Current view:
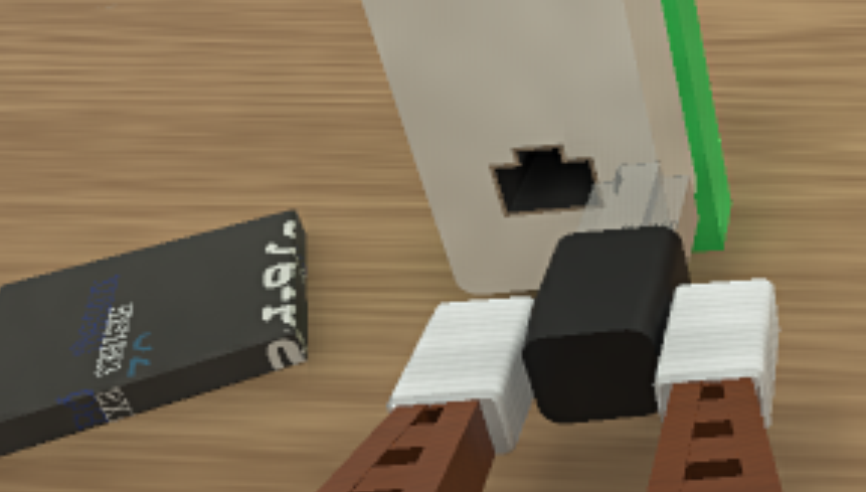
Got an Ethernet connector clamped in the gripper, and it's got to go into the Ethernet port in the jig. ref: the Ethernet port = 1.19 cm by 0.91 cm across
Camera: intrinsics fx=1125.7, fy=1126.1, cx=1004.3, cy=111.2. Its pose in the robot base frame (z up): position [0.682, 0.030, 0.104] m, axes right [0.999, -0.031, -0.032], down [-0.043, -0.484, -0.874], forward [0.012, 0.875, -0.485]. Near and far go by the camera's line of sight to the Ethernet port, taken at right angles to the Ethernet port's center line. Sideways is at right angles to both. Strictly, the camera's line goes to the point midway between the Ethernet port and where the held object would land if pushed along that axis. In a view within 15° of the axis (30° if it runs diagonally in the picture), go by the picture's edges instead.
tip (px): (647, 199)
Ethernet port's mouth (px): (547, 186)
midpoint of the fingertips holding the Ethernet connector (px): (612, 318)
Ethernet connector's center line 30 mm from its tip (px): (601, 358)
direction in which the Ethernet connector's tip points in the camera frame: [-0.11, -0.48, 0.87]
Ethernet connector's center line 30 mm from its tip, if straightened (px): (600, 358)
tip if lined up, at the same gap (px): (535, 214)
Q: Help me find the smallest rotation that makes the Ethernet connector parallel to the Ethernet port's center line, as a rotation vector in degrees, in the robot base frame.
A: [0, 0, 0]
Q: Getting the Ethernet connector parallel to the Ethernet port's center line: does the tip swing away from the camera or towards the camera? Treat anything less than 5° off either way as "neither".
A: neither
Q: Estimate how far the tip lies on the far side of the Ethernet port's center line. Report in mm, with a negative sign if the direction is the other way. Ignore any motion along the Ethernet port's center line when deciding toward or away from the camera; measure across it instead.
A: -7.1
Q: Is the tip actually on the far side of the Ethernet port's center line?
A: no
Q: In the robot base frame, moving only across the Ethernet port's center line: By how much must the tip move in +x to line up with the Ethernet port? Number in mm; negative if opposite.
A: -13.9
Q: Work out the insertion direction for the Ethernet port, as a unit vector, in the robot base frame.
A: [-0.08, 1.00, 0.00]
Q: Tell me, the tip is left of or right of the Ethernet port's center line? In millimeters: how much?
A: right, 12.0 mm
